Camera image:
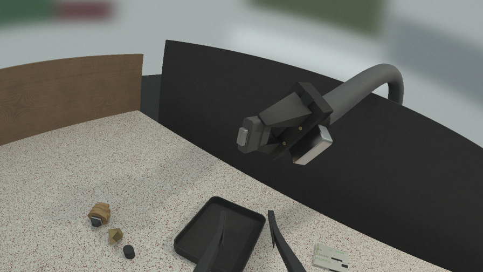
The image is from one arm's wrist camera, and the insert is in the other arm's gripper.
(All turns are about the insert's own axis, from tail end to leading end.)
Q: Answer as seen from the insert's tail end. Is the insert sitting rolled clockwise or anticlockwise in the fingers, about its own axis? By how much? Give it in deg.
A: 28° clockwise
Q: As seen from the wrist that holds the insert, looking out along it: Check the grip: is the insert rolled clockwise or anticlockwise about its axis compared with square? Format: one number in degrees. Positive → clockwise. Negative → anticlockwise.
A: 28
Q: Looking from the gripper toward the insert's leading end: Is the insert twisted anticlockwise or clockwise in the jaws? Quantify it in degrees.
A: 28° clockwise
